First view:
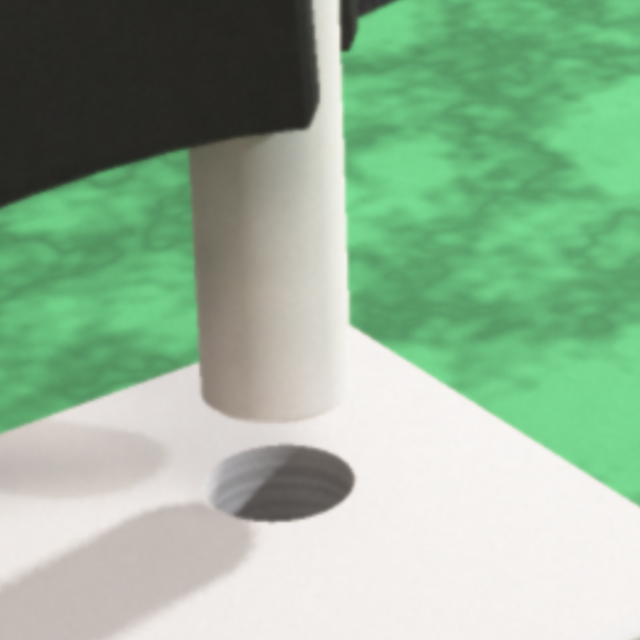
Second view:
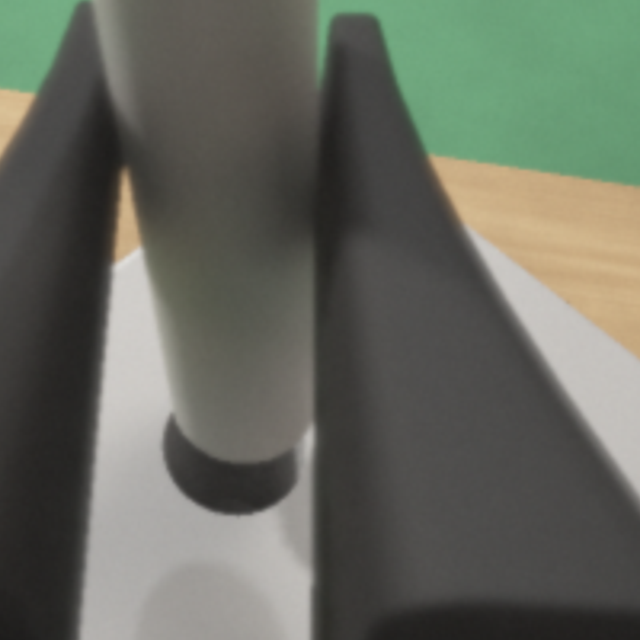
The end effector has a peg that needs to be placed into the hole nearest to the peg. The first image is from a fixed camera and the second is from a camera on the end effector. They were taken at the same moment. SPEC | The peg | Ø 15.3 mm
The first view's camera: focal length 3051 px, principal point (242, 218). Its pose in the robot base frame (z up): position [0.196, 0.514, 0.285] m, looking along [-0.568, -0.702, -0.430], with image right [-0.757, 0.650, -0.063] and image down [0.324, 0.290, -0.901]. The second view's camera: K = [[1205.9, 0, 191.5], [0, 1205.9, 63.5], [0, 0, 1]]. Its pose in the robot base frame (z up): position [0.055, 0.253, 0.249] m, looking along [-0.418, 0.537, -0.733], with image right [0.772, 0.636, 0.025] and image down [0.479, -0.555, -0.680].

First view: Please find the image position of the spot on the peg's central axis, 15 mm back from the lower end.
(270, 258)
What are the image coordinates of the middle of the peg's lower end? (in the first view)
(276, 396)
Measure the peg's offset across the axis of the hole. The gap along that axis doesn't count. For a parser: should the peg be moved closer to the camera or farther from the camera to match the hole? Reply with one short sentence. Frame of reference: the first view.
It should be moved farther from the camera.
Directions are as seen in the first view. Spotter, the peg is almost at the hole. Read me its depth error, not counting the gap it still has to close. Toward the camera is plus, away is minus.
+0.7 mm
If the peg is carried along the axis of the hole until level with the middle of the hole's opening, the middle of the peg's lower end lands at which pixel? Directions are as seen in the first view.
(282, 485)
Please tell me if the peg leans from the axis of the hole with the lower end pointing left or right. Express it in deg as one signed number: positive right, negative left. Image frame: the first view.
-1
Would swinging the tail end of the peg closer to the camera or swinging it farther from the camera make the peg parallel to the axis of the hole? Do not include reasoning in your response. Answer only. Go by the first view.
closer
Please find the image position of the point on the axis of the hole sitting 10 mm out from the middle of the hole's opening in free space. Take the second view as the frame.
(239, 401)
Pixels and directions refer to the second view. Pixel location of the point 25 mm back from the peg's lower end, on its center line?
(231, 258)
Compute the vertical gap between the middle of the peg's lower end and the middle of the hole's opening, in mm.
10.5
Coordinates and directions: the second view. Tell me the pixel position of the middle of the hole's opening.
(234, 444)
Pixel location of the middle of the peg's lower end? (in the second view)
(245, 395)
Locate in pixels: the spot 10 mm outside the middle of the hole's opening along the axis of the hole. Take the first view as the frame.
(273, 398)
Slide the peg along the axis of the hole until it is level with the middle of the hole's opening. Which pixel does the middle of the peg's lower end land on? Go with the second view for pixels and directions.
(239, 441)
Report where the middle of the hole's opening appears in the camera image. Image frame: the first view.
(279, 482)
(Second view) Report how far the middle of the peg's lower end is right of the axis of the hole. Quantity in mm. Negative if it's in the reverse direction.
0.6
